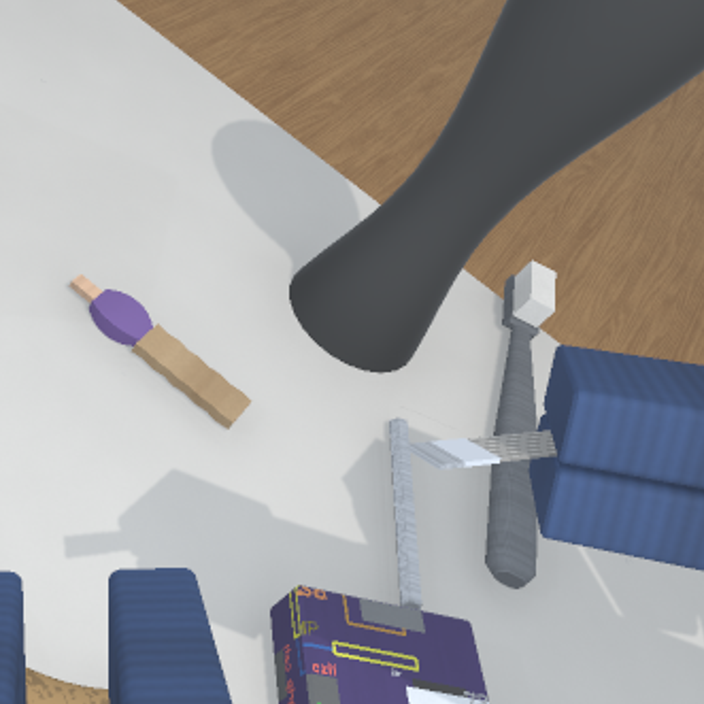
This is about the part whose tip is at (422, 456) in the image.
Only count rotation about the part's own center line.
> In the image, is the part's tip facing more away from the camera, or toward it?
Toward
